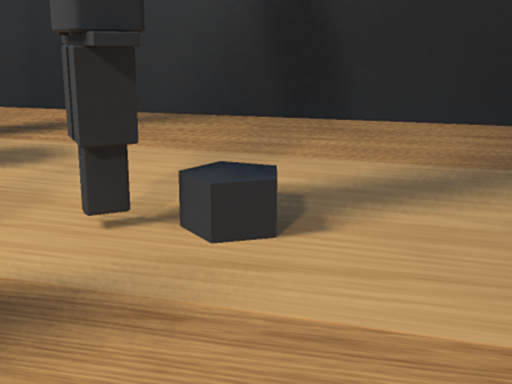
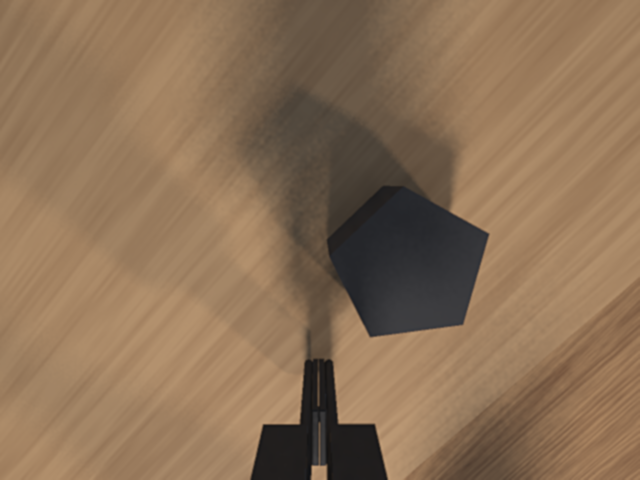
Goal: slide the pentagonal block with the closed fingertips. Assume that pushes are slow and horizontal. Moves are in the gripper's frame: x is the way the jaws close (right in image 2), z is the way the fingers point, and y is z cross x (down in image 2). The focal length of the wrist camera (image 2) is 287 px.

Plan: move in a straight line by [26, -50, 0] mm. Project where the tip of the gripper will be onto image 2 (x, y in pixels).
[381, 275]

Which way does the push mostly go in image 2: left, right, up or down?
up

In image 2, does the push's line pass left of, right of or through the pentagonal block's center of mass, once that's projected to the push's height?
Through it

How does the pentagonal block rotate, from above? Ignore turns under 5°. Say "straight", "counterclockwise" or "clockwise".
straight

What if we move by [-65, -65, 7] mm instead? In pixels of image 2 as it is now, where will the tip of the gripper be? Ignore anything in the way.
[168, 237]
